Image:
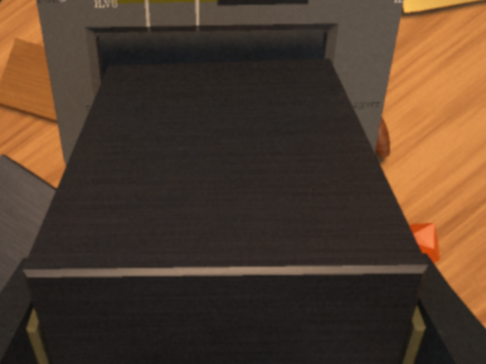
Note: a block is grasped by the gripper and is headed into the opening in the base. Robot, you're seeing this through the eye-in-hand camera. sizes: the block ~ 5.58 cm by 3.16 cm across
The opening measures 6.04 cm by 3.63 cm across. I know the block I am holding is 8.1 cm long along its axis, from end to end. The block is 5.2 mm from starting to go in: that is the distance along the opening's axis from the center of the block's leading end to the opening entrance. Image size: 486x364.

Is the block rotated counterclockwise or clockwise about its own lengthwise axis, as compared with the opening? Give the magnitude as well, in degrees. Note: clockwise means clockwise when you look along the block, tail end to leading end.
1 degree counterclockwise

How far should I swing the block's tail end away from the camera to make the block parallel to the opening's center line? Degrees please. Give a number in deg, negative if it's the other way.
-2

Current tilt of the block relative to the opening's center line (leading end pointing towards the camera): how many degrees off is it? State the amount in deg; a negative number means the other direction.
2

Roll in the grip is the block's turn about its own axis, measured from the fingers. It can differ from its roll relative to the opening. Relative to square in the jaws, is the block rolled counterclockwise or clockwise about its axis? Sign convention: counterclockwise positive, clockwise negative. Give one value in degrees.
0

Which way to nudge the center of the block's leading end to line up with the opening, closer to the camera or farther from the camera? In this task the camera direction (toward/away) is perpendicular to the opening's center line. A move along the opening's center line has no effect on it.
Closer

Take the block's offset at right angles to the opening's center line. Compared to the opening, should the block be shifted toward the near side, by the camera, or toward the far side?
Toward the near side, 3.0 mm.
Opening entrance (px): (210, 101)
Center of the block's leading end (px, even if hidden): (218, 118)
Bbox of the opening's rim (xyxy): [93, 31, 329, 161]
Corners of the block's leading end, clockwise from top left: (112, 67), (326, 60), (314, 165), (125, 169)
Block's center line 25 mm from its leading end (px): (219, 165)
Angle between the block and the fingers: 2 degrees
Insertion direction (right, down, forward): [0.02, -0.58, 0.81]
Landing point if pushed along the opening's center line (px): (218, 111)
